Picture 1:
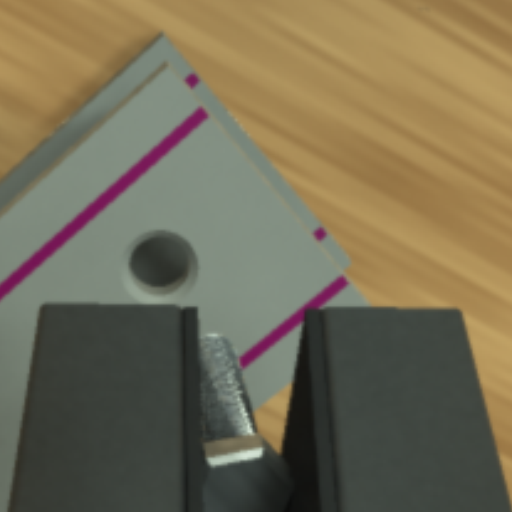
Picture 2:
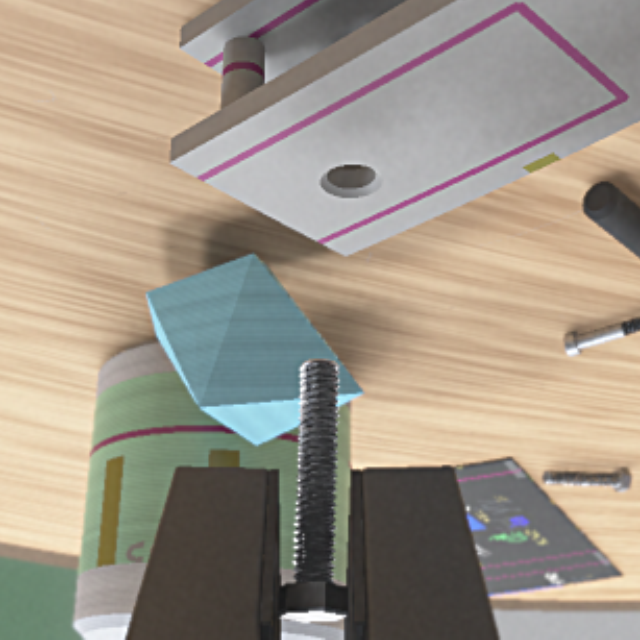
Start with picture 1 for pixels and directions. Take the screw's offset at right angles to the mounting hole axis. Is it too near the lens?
No
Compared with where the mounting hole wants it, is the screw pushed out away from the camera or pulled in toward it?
Pushed out
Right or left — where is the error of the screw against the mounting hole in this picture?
Right
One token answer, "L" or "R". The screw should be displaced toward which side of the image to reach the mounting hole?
L
